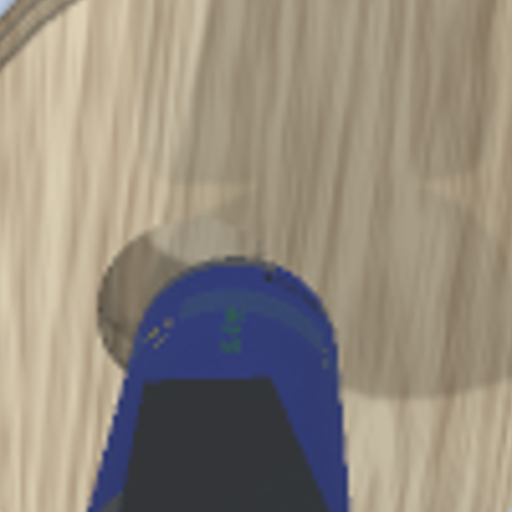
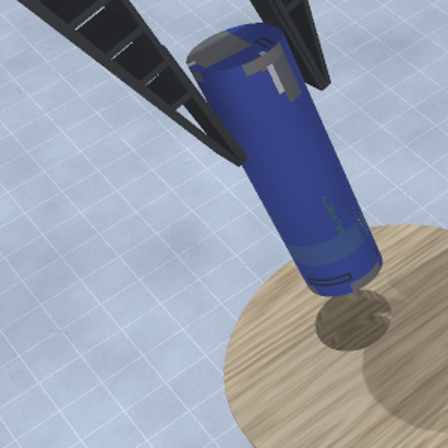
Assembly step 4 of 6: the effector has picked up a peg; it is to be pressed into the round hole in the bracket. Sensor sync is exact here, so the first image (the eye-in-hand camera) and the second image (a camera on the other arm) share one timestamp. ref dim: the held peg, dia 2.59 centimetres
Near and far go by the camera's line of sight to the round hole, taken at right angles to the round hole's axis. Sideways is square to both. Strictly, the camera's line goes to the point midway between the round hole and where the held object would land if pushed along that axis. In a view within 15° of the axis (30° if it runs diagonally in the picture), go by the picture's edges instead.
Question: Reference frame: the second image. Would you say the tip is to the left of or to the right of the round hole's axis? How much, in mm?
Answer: Right, 4.4 mm
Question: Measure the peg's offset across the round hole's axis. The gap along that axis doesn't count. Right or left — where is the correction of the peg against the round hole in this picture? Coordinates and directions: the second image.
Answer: Left
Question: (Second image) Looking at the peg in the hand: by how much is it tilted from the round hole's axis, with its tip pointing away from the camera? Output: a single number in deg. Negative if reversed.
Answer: -12
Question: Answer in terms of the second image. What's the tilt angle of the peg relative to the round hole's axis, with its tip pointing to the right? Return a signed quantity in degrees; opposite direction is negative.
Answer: 1
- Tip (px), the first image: (235, 352)
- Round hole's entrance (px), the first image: (190, 308)
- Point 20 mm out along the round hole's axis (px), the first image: (212, 367)
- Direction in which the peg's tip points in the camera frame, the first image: [0.09, -0.20, 0.98]
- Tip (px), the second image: (344, 270)
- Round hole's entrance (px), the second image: (353, 319)
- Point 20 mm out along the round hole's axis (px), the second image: (335, 282)
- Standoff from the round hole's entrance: 24.3 mm
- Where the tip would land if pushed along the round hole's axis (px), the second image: (365, 315)
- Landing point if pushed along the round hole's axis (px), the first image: (206, 282)
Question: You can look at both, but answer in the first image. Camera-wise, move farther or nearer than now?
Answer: Farther
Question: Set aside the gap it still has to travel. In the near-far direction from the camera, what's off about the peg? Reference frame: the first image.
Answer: It's too near the camera.
